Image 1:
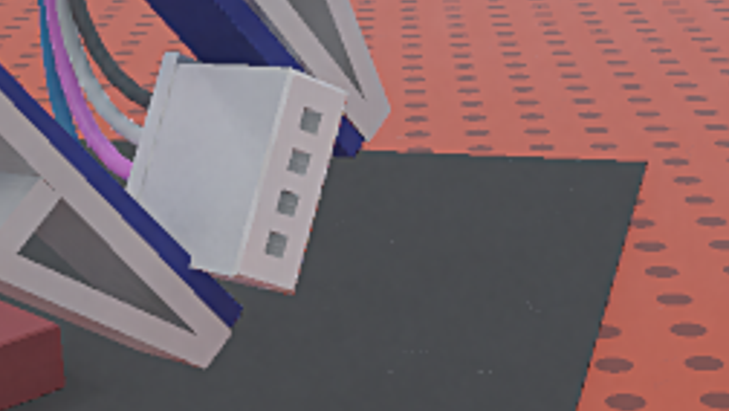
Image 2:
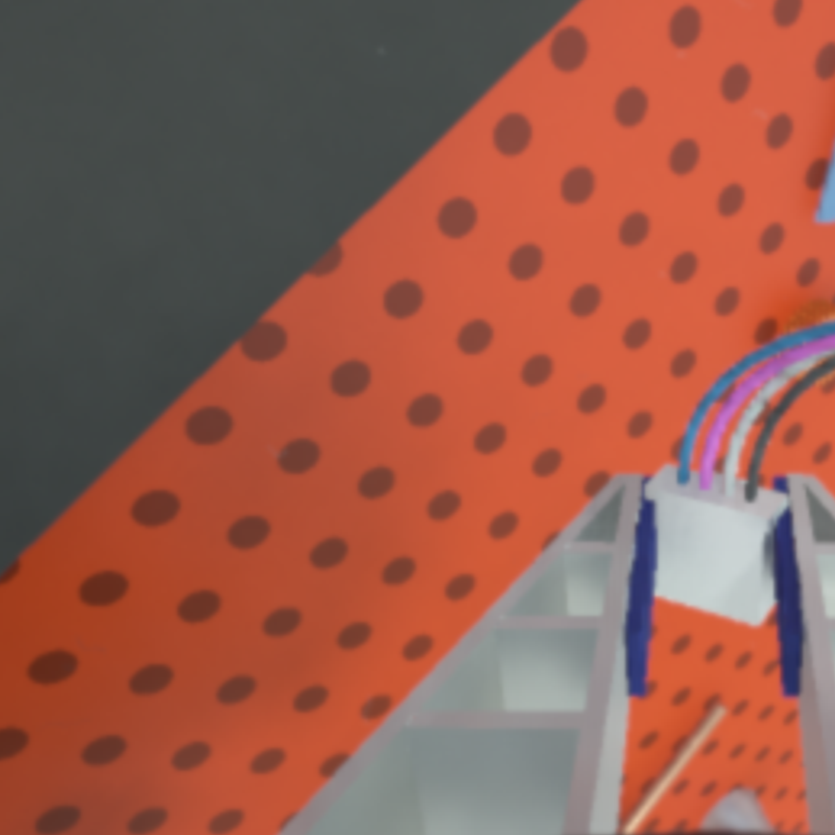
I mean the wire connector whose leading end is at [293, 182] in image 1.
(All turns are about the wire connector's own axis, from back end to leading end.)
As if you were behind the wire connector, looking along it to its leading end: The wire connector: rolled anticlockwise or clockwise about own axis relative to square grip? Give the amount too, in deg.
25 deg clockwise
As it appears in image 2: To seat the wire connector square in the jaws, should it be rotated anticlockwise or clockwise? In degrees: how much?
25 deg anticlockwise
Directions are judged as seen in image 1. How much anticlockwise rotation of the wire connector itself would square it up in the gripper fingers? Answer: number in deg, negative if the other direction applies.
-25
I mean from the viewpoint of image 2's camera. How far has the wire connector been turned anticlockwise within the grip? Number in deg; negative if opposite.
-25
